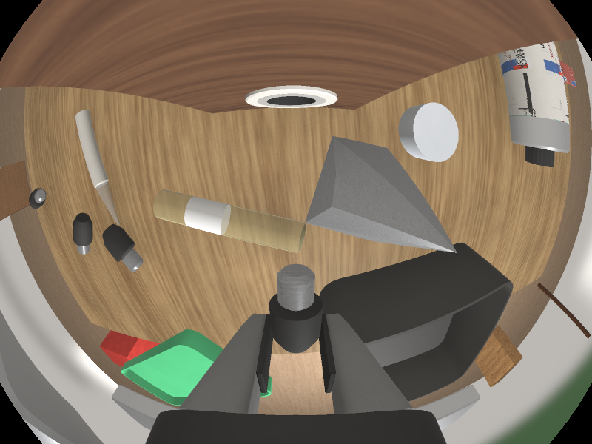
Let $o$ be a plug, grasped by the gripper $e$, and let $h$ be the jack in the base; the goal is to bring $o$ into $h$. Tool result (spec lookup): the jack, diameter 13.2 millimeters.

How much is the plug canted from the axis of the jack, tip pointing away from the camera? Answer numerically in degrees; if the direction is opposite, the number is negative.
6
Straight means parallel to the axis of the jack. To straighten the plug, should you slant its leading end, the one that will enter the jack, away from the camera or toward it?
toward
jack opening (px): (291, 101)
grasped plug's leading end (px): (295, 270)
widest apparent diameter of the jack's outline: 50 px
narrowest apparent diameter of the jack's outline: 9 px
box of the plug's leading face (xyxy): [282, 264, 309, 276]
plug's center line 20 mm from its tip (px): (295, 315)
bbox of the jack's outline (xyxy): [266, 96, 316, 105]
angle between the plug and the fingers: 90°
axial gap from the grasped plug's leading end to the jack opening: 51.8 mm
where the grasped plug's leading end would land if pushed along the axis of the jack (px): (294, 100)
